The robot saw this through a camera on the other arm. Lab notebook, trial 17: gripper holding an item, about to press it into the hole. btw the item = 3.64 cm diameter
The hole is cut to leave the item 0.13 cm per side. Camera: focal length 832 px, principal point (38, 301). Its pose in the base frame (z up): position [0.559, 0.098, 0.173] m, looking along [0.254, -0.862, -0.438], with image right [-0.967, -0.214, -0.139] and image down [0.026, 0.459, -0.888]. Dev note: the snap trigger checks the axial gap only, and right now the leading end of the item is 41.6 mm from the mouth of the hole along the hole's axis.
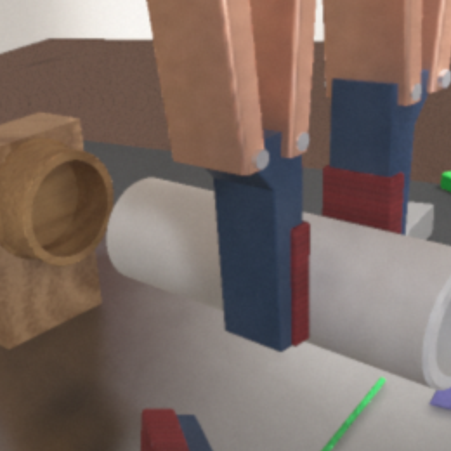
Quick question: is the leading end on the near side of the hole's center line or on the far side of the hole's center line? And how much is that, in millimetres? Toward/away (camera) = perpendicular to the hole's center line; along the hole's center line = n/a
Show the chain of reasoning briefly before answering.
Leading end at (144, 228), hole at (70, 209)
Gap along the axis ≈ 41.6 mm
Pushed straight in, it lands at (70, 206)
Its miss has a component of 0.7 px to the near side
Scale that way ≈ 1.9 px/mm
Offset = 0.7 / 1.9 = 0.4 mm
Answer: near side, 0.4 mm
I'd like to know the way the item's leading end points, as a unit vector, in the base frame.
[0.77, -0.64, 0.00]
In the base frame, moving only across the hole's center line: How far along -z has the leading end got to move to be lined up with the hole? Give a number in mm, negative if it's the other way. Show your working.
Move toward the bottom of the picture ≈ 1.0 mm, along [0.33, 0.40, -0.86]
Move to the far side ≈ 0.4 mm, along [-0.55, -0.66, -0.52]
z: 1.0 × -0.86 + 0.4 × -0.52 = -1.1 mm
Answer: 1.1
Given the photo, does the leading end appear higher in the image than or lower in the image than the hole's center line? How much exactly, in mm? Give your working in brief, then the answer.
Leading end at (144, 228), hole at (70, 209)
Gap along the axis ≈ 41.6 mm
Pushed straight in, it lands at (70, 206)
Its miss has a component of 2.5 px toward the top of the picture
Scale that way ≈ 2.55 px/mm
Offset = 2.5 / 2.55 = 1.0 mm
Answer: higher, 1.0 mm
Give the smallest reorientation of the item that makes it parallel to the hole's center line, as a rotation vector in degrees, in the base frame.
[0, 0, 0]
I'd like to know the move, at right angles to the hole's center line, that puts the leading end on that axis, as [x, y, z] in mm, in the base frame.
[0.1, 0.1, -1.1]
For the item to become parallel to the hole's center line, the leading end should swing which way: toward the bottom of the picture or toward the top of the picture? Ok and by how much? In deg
0°
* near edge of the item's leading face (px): (109, 218)
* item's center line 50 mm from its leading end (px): (257, 262)
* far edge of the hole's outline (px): (104, 219)
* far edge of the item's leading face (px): (177, 238)
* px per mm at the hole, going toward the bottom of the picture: 2.6
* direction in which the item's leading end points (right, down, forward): [-0.61, -0.27, 0.75]
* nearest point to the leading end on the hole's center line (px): (144, 231)
